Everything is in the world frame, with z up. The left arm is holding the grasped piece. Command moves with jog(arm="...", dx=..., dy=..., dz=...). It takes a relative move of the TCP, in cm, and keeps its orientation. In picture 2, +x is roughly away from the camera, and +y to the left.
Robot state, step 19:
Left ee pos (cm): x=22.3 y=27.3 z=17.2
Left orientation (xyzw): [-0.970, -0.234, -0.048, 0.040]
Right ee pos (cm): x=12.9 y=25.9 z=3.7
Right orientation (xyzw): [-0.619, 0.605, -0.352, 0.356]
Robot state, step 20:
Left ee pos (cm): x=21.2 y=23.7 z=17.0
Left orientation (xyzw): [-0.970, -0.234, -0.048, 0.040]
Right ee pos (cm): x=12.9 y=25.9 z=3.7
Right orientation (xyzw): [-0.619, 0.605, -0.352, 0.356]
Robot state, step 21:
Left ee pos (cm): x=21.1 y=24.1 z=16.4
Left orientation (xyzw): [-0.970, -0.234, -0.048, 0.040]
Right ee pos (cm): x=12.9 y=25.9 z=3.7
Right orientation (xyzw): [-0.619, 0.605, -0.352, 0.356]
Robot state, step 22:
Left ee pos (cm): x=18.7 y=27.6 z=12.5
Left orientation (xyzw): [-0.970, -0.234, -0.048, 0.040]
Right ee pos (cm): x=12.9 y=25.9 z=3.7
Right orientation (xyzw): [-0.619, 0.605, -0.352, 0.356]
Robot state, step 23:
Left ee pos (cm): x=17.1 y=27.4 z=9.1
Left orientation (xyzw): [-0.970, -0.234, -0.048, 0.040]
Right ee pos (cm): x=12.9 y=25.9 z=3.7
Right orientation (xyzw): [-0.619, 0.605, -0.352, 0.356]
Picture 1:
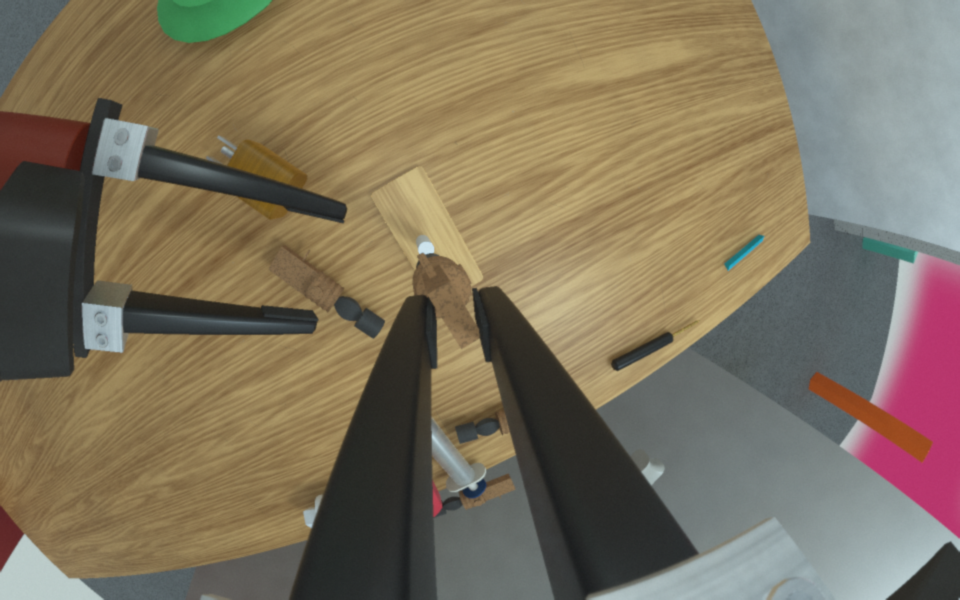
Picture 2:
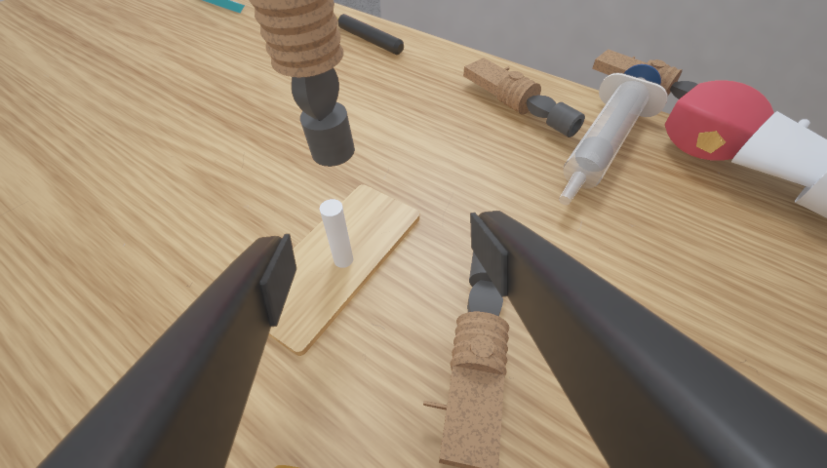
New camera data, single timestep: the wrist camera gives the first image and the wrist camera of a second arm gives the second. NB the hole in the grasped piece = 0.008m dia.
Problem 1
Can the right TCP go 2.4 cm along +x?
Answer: jog(arm="right", dx=2.4, dy=0.0, dz=0.0)
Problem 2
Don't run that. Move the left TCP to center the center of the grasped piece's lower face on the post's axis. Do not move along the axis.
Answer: jog(arm="left", dx=-0.2, dy=0.4, dz=0.0)
